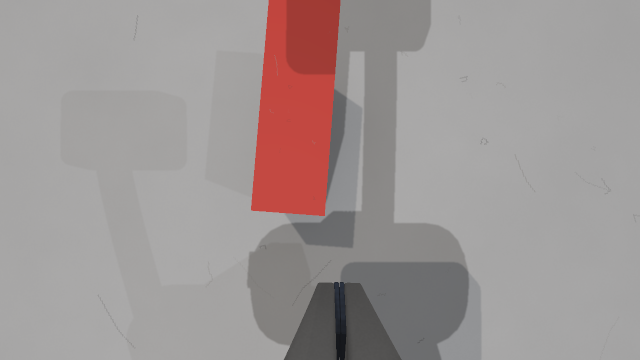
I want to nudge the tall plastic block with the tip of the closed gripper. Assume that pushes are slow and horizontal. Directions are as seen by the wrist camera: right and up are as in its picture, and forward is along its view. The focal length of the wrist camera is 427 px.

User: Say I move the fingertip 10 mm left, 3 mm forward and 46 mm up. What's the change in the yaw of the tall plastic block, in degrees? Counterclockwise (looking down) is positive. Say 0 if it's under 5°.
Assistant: 0

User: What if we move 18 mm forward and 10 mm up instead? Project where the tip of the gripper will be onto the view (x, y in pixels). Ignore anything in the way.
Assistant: (336, 256)

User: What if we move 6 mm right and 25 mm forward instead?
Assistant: (350, 279)

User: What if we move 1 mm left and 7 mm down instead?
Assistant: (334, 316)

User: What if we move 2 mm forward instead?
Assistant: (338, 294)
